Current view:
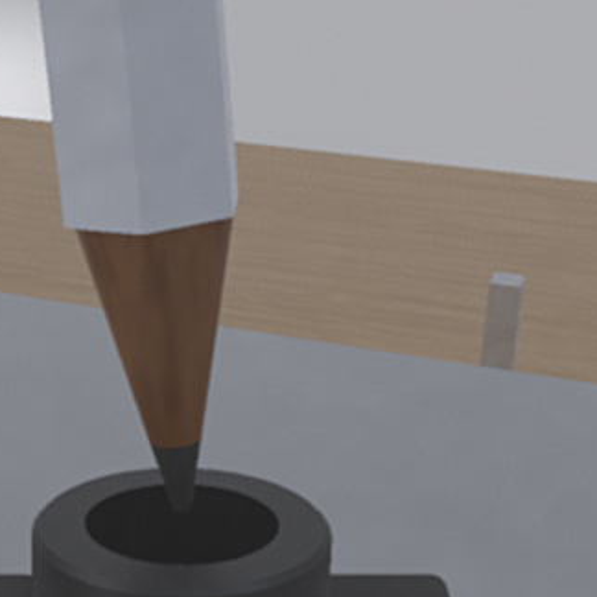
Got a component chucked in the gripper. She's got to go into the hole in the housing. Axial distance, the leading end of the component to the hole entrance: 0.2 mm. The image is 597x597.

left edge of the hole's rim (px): [84, 520]
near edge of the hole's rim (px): [181, 565]
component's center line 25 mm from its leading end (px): [141, 85]
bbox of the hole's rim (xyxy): [84, 483, 278, 565]
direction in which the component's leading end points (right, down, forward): [0.09, 0.95, 0.30]
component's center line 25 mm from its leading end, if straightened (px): [189, 82]
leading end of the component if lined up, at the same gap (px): [181, 518]
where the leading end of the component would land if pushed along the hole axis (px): [181, 511]
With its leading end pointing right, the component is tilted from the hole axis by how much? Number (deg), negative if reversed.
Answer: 6
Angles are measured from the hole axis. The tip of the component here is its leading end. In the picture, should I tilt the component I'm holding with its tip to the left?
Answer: Yes
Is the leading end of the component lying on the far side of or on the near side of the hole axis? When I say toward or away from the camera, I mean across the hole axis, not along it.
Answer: far side
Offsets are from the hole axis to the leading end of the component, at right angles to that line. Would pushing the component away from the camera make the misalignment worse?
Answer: Yes
